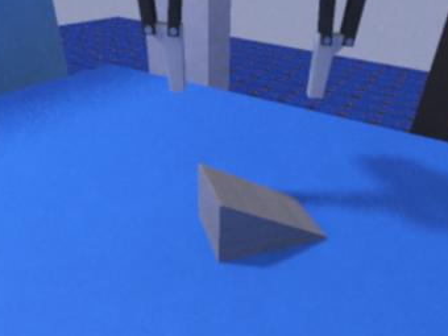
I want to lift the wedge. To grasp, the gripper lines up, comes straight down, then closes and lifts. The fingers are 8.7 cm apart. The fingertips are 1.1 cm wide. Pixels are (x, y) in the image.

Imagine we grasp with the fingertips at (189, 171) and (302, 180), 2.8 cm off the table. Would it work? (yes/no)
no
